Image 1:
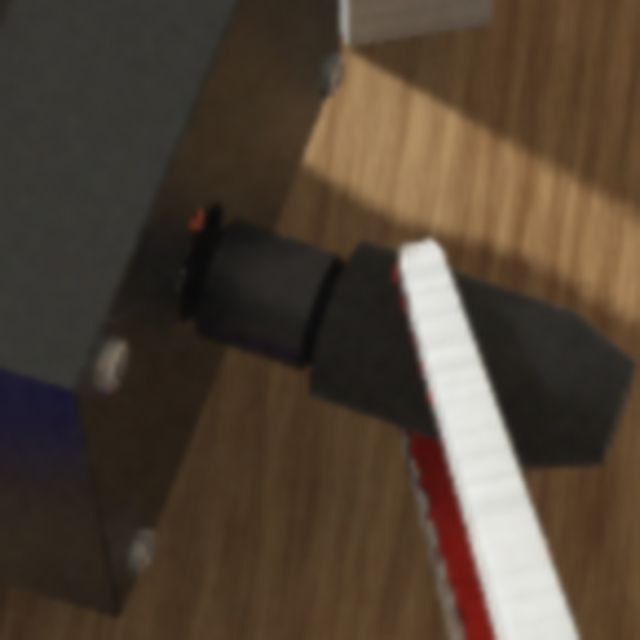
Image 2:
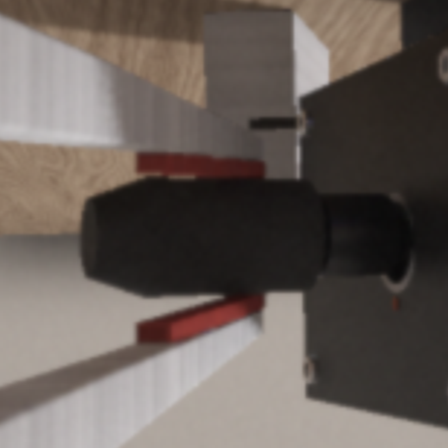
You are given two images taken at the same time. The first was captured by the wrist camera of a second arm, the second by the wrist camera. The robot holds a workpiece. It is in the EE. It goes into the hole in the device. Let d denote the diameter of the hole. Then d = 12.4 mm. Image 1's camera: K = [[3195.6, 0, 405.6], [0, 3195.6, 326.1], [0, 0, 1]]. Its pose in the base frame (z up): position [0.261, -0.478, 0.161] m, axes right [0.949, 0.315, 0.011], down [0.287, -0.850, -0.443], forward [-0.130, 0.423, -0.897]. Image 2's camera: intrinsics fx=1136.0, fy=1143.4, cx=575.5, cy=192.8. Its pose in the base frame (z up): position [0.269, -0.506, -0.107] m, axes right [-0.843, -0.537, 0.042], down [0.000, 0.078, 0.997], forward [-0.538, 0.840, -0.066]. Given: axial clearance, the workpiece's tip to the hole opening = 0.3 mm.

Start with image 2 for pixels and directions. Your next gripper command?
Shift the workpiece 1.2 mm down in the image. Then slide it straight in.
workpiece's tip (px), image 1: (202, 272)
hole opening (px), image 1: (199, 262)
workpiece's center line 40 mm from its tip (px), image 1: (594, 405)
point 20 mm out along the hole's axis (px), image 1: (397, 322)
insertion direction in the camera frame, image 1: [-0.95, -0.29, 0.13]
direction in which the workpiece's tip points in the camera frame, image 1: [-0.94, -0.32, 0.14]
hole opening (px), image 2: (395, 242)
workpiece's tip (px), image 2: (394, 234)
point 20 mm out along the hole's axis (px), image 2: (262, 246)
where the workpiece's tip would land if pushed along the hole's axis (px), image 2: (396, 234)
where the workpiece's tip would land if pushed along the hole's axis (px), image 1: (199, 271)
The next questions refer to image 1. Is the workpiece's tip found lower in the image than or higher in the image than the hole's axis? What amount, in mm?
lower, 0.8 mm
